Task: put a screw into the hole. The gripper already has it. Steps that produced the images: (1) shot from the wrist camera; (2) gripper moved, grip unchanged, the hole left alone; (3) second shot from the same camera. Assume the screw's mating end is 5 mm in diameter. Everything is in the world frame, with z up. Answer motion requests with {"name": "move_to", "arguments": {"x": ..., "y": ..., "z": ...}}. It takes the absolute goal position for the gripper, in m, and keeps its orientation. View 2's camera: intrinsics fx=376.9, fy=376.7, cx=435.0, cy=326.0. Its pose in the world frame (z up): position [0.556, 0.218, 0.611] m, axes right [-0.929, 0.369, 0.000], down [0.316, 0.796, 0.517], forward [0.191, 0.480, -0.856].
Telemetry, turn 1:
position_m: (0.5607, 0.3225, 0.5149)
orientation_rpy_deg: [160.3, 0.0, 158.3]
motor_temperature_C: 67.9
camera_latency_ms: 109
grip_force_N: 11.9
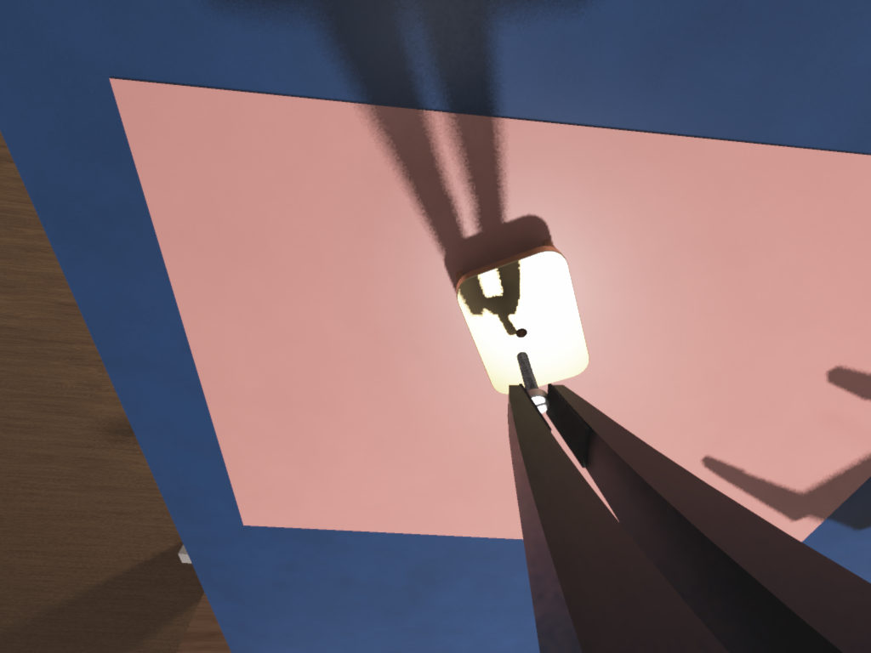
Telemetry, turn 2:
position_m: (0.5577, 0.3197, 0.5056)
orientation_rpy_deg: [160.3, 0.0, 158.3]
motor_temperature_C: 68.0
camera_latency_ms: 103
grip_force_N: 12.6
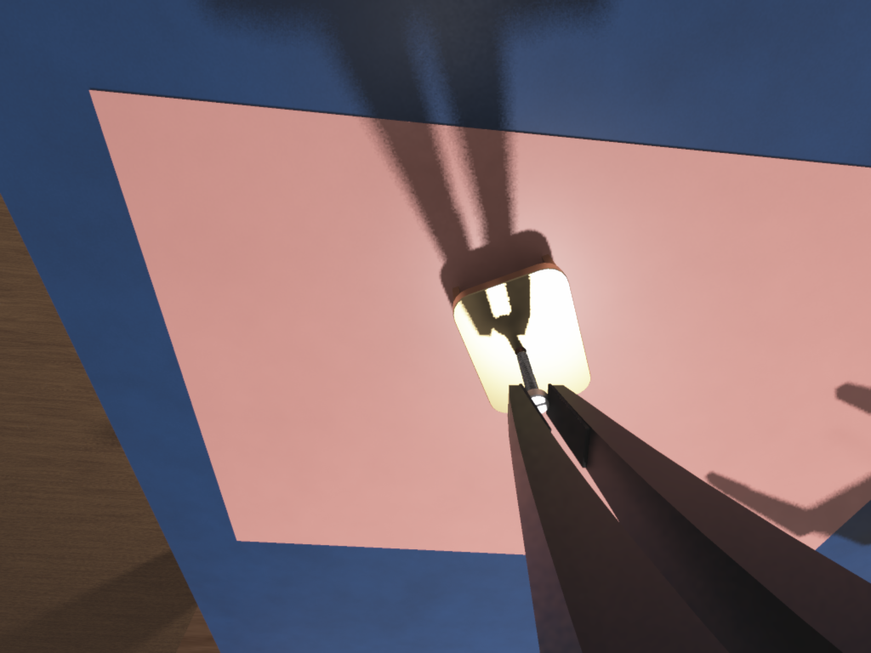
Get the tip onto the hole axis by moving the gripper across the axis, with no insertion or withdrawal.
{"name": "move_to", "arguments": {"x": 0.5577, "y": 0.3187, "z": 0.5056}}
